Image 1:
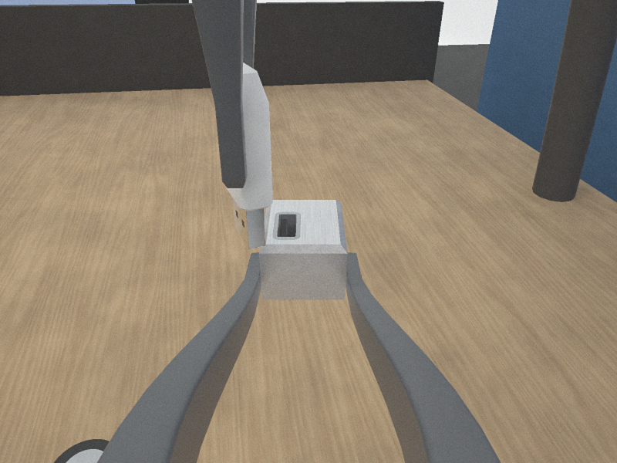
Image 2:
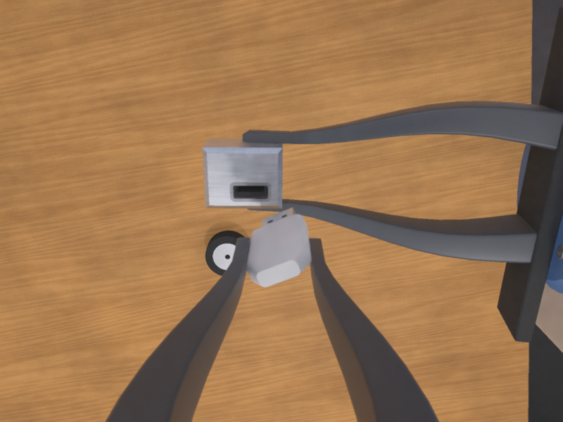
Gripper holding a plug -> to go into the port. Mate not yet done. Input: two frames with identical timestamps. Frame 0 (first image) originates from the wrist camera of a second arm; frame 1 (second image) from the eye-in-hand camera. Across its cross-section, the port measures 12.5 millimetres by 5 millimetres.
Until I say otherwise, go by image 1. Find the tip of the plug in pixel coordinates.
(250, 236)

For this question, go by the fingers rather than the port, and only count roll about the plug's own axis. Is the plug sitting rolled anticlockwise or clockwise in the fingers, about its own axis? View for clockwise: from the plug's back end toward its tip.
anticlockwise

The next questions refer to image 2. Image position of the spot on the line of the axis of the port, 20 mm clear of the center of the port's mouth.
(247, 211)

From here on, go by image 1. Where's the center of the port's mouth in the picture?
(287, 225)

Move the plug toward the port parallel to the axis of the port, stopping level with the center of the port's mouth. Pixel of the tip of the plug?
(250, 246)

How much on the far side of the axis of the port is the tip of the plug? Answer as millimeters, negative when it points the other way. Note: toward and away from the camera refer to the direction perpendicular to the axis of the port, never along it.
-9.8

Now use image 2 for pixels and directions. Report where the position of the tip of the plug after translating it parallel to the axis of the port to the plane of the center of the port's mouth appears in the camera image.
(279, 215)

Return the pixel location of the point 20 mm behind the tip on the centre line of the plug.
(279, 241)

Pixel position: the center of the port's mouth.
(250, 192)

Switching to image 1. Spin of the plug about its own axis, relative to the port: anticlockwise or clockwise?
anticlockwise

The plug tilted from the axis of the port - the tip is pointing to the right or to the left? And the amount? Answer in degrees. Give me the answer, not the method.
0°

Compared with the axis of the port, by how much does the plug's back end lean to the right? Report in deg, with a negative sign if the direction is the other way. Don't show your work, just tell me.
0

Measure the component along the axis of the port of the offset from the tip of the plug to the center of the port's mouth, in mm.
2.8

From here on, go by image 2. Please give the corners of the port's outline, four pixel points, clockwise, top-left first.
(233, 185), (267, 185), (268, 198), (233, 198)

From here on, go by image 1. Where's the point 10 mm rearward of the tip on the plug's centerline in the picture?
(247, 201)

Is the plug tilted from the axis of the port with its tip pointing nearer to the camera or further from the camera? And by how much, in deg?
1° nearer

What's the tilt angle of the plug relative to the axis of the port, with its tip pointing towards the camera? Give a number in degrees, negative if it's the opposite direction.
1

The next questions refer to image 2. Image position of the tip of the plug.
(279, 218)

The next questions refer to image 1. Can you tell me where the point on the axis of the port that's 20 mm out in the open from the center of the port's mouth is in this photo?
(285, 157)

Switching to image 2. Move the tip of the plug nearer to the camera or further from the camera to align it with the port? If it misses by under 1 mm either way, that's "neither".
nearer
